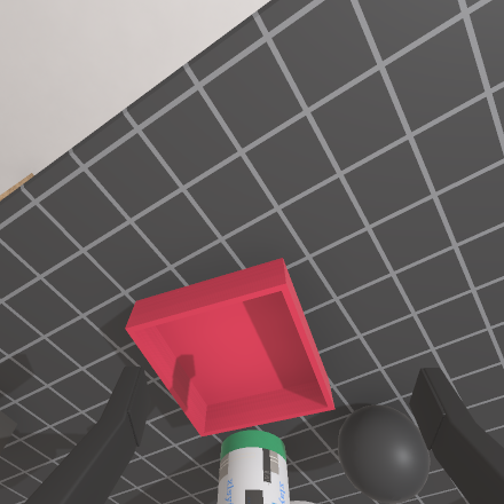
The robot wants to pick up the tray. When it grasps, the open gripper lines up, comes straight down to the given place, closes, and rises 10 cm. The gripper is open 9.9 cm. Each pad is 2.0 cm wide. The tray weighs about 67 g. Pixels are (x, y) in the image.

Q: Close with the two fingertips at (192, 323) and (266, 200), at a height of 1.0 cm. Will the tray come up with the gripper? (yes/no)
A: yes
